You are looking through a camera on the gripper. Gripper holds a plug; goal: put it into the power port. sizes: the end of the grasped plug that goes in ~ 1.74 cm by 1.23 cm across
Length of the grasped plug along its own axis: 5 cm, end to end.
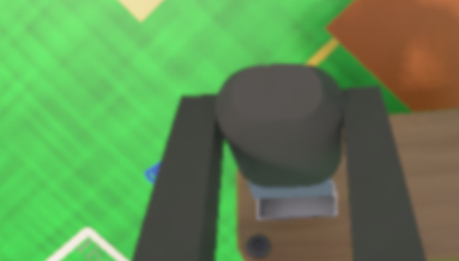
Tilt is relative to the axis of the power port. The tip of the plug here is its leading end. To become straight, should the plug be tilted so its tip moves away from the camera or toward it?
It should be tilted so its tip moves toward the camera.
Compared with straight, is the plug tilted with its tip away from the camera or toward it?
It's tilted with its tip away from the camera.
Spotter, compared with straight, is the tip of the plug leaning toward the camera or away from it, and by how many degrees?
Away from the camera, 7°
